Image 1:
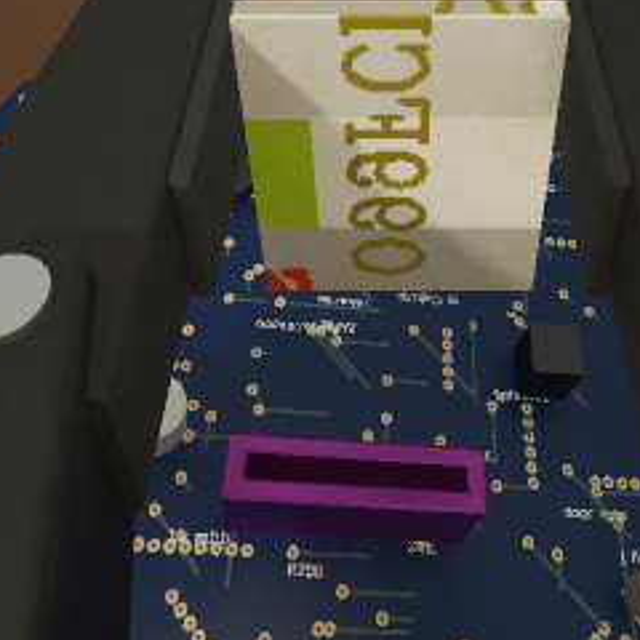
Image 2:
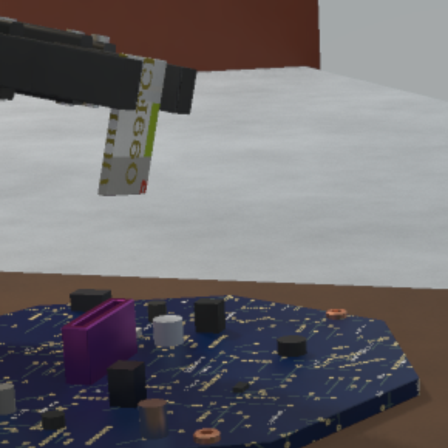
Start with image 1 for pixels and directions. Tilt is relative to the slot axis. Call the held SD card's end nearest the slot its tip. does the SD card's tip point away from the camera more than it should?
no

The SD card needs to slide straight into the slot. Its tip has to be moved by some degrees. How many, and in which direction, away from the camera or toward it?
6.4 degrees, away from the camera.

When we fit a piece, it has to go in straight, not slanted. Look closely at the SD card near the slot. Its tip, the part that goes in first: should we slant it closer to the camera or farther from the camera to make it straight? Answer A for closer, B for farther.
B

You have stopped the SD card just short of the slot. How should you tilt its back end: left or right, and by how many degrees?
Right, 11.6°

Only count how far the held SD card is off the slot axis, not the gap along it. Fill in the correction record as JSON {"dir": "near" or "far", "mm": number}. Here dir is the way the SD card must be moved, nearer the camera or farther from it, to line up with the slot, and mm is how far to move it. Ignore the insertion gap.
{"dir": "near", "mm": 8}

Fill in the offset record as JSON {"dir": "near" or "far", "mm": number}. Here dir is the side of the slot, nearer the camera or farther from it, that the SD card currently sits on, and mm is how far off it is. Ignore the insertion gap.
{"dir": "far", "mm": 8}

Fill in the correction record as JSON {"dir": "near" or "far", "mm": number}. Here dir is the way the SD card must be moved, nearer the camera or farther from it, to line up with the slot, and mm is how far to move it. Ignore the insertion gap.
{"dir": "near", "mm": 8}
